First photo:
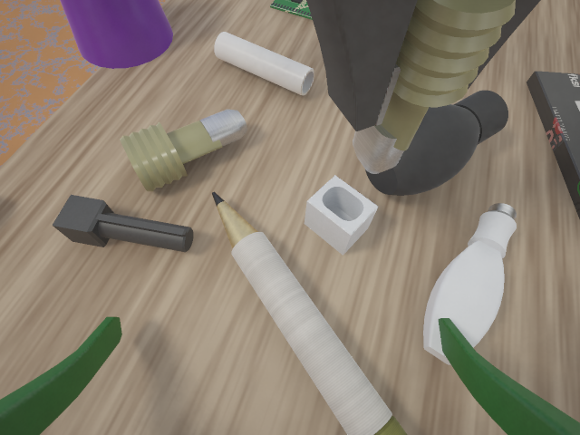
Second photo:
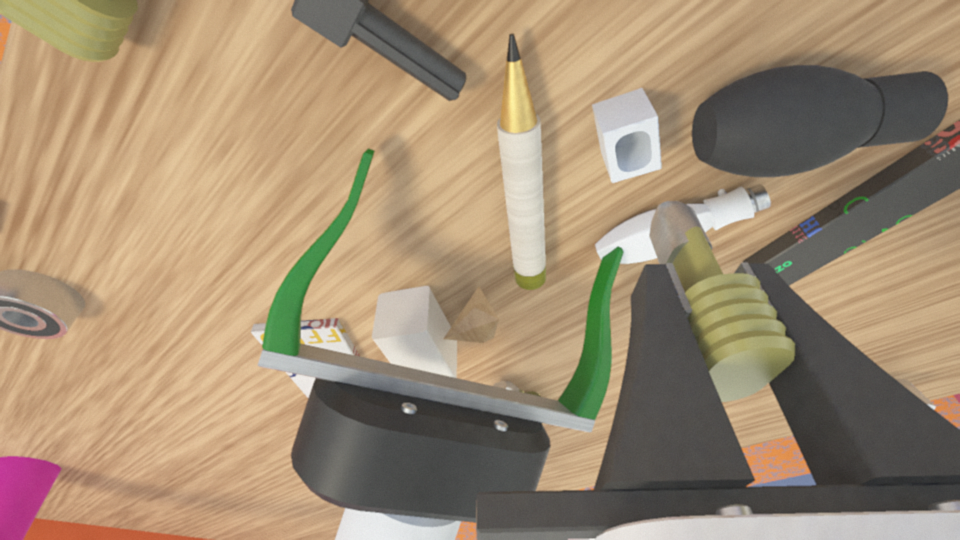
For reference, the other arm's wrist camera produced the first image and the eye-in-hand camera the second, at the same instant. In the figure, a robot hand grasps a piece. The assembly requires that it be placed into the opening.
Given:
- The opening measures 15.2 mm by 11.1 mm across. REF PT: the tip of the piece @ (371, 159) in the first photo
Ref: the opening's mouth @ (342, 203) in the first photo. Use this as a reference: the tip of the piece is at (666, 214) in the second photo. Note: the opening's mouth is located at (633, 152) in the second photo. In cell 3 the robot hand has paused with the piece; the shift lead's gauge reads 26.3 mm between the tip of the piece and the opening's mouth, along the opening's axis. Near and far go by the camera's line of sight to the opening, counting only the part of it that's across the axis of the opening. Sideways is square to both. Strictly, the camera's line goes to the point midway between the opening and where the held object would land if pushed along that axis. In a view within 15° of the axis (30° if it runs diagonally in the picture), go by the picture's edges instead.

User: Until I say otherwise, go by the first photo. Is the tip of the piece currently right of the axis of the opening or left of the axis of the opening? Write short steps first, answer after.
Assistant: Leading end at (371, 159), opening at (342, 203)
Gap along the axis ≈ 26.3 mm
Pushed straight in, it lands at (355, 205)
Its miss has a component of 12.4 px right
Scale that way ≈ 2.77 px/mm
Offset = 12.4 / 2.77 = 4.5 mm
Final answer: Right
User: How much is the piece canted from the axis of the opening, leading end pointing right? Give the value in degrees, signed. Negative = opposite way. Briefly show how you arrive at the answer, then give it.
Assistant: Leading end at (371, 159)
30 mm back along its center line: (405, 73)
If it were straight, that would be at (403, 72)
The difference has a component of 2.0 px right
At about 4.64 px/mm, that's 2.0 / 4.64 = 0.4 mm
Its tail end leans asin(0.4 / 30) = 1° that way, so its leading end points left
Final answer: -1
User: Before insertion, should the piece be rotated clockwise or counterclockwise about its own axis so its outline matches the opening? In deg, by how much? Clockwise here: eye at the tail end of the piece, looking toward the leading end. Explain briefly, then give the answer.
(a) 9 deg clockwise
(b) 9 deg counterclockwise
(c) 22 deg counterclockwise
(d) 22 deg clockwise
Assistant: Across its leading end, its midline runs from (362, 147) to (381, 172)
Matched to the opening, that would run from (358, 150) to (385, 169)
So it's rolled about 22° clockwise
Final answer: c
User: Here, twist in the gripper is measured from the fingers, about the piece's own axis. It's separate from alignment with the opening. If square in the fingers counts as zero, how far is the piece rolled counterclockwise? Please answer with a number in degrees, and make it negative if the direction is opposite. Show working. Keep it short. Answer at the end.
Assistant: Across its leading end, its midline runs from (362, 147) to (381, 172)
Square in the fingers, that would run from (362, 147) to (381, 172)
So it's rolled about 0°
Final answer: 0
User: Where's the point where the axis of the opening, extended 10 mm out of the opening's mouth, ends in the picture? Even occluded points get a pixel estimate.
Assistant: (347, 187)
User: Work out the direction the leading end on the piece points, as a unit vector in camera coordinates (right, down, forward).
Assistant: [-0.03, 0.48, 0.88]
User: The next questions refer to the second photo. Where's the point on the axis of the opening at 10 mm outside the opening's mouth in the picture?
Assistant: (641, 171)
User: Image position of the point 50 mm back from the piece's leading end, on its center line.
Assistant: (738, 376)
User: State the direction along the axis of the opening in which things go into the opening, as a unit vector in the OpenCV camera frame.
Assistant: [-0.02, -0.75, 0.66]
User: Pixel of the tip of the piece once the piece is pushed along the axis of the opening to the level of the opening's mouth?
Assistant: (642, 159)
